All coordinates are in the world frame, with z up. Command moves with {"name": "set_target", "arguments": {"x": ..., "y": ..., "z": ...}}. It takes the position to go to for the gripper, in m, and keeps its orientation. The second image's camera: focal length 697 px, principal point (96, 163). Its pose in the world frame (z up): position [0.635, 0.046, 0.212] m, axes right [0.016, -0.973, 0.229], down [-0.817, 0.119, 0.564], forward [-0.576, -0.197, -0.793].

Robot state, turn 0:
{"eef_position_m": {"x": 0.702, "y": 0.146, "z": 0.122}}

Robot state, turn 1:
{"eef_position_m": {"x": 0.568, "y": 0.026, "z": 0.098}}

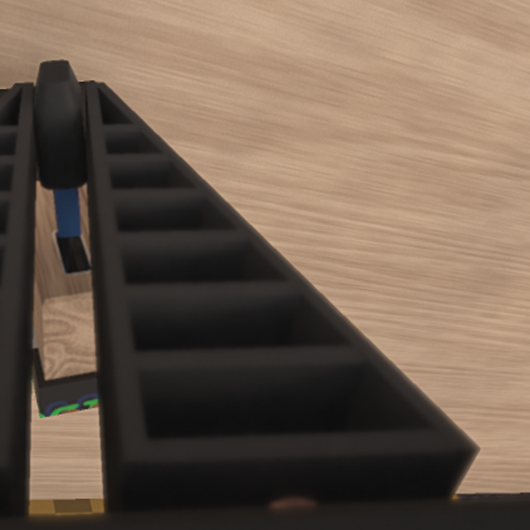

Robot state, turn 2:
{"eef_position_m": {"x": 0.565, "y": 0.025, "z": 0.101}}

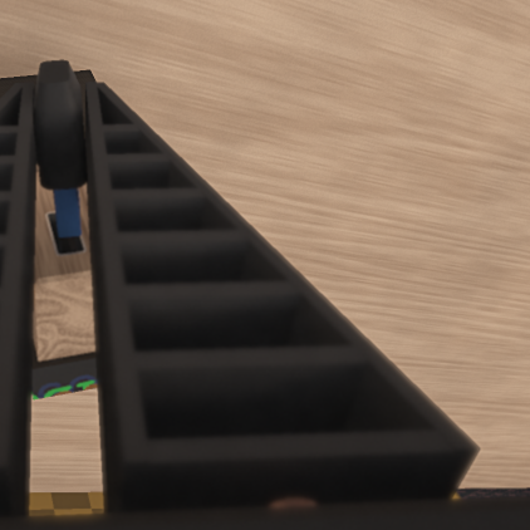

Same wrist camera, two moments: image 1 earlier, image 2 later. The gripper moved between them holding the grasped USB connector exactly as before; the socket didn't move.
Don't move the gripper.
{"name": "set_target", "arguments": {"x": 0.565, "y": 0.025, "z": 0.101}}
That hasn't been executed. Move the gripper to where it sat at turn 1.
{"name": "set_target", "arguments": {"x": 0.568, "y": 0.026, "z": 0.098}}
